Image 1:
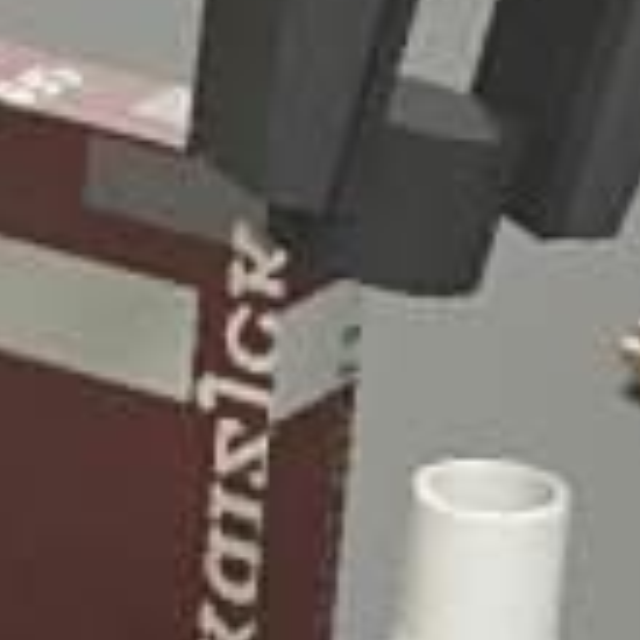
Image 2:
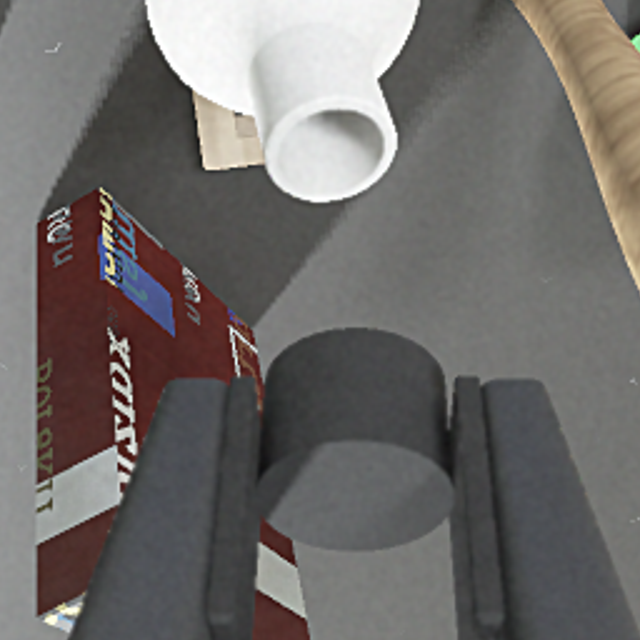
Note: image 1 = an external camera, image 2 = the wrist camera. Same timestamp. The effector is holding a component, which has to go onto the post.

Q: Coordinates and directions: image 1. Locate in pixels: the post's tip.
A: (491, 487)
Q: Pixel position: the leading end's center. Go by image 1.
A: (371, 259)
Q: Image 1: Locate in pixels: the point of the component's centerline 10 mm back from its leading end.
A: (404, 144)
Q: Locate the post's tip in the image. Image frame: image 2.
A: (331, 152)
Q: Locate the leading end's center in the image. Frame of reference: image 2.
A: (355, 386)
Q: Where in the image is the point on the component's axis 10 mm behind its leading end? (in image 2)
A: (355, 468)
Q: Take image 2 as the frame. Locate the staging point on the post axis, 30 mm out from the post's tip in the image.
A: (405, 401)
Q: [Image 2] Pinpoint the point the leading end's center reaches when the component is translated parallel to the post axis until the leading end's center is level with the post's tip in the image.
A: (332, 297)
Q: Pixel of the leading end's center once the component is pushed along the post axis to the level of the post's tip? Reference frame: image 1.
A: (357, 399)
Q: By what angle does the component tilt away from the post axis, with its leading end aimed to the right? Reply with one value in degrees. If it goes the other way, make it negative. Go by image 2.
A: +11
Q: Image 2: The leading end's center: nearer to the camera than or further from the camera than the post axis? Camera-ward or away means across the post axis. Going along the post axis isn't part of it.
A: further
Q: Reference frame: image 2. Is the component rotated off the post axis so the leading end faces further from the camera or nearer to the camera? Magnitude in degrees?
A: 4° further
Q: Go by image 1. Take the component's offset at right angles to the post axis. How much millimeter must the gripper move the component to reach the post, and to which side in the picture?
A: 12 mm to the right
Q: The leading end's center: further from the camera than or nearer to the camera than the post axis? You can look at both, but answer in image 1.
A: further
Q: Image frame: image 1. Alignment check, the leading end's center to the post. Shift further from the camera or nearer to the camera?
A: nearer
